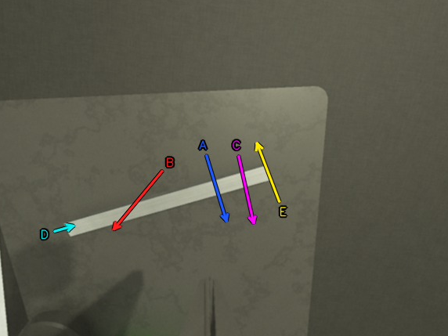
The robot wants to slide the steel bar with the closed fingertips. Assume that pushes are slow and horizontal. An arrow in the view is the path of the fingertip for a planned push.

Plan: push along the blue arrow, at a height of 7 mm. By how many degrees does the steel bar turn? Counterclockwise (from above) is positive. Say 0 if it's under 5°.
-26

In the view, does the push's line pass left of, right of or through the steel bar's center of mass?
Right of it

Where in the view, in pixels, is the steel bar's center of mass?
[165, 200]

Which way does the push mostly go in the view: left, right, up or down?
down

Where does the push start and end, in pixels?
From [206, 155] to [226, 220]
